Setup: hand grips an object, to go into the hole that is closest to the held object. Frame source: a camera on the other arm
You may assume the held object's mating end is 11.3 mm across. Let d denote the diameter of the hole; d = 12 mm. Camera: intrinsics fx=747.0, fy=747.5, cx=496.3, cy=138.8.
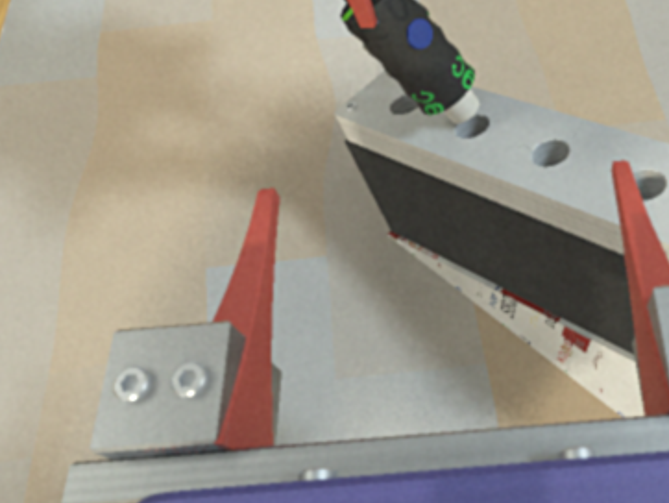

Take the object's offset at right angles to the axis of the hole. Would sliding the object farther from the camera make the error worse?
Yes

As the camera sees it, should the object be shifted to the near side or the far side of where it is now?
the near side

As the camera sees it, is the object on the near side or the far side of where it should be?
the far side

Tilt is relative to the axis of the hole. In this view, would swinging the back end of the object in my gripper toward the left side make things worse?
Yes
